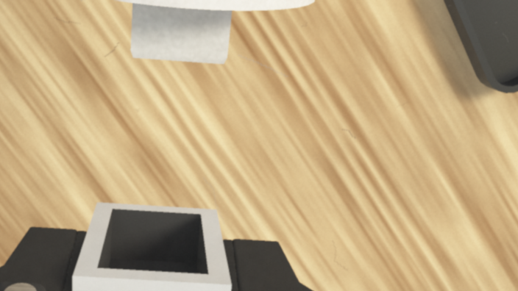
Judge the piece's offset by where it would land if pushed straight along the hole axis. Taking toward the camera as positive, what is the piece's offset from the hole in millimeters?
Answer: -17.5 mm
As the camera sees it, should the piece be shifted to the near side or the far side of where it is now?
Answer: the near side
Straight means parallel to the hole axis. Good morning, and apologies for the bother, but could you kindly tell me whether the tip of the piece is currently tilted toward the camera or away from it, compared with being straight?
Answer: Away
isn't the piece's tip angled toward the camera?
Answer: no
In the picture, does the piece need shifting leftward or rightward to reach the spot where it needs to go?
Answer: It needs shifting leftward.
